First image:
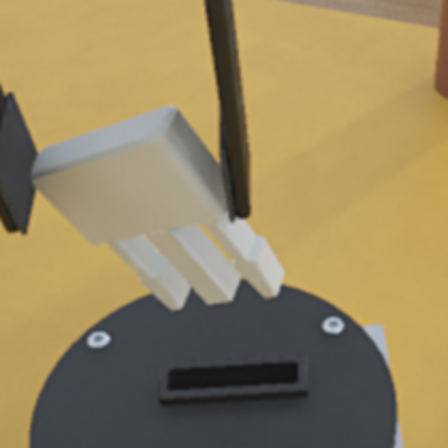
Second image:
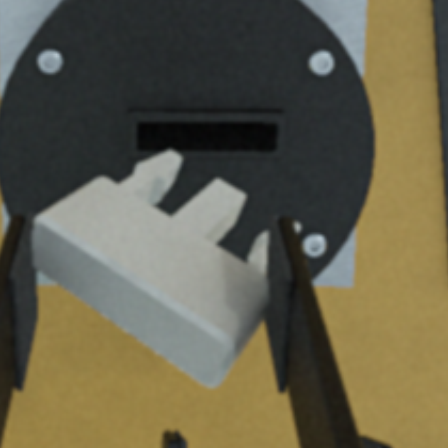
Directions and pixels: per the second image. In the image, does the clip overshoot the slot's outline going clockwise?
Yes.
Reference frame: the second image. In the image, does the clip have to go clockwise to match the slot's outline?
No.
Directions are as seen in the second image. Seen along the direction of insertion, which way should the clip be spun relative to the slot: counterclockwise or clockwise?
It should be spun counterclockwise.
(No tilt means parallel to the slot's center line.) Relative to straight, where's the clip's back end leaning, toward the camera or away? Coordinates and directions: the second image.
It's leaning toward the camera.
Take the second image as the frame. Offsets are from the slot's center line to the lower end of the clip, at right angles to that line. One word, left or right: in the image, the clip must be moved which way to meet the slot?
left
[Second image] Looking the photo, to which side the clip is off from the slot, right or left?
Right
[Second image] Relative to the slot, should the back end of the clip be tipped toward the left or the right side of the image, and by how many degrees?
Toward the right side, 26 degrees
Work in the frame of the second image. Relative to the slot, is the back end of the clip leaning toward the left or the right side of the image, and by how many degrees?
Toward the left side, 26 degrees
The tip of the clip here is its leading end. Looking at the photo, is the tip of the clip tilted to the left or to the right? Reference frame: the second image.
To the right.
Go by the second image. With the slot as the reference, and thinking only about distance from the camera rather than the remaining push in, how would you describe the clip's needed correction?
Closer to the camera
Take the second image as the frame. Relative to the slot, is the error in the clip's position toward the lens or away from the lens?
Away from the lens
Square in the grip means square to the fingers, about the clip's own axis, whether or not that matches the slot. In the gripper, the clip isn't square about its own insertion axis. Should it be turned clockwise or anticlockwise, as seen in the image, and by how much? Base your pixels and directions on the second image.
anticlockwise, 21°
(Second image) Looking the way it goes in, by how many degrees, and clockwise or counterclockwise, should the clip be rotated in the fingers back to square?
It should be rotated 21° counterclockwise back to square.
